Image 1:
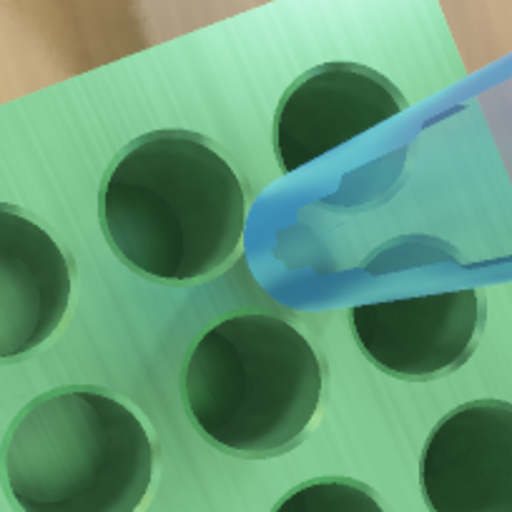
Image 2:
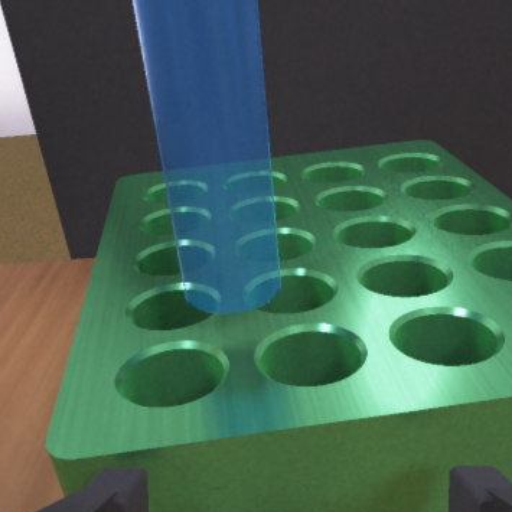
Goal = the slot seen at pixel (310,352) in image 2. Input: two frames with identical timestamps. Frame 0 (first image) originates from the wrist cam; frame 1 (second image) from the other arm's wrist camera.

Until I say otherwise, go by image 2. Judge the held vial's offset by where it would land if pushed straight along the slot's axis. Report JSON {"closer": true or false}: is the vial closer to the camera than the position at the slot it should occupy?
{"closer": false}
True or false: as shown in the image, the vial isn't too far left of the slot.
False
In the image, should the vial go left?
No
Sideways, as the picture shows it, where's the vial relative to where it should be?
Too far left
